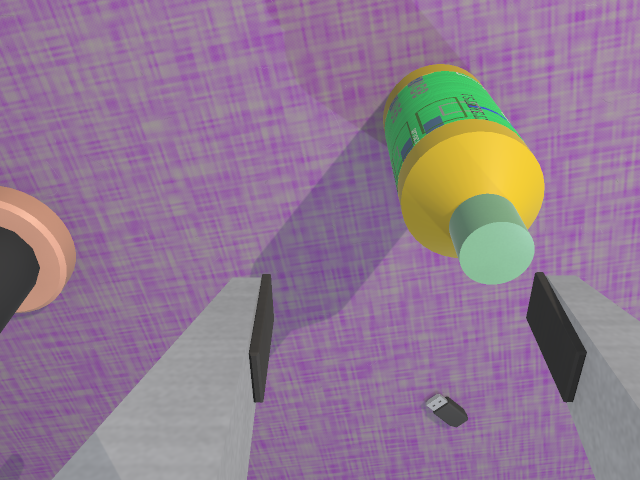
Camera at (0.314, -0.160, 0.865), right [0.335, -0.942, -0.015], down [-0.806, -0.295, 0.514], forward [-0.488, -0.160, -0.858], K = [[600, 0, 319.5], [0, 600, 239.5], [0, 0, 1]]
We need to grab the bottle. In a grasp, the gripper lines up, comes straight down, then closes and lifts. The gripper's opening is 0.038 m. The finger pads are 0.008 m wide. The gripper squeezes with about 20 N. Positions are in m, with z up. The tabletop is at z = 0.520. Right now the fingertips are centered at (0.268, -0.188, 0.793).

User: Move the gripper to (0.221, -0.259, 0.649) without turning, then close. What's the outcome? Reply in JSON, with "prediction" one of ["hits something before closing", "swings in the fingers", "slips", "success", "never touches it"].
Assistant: {"prediction": "success"}
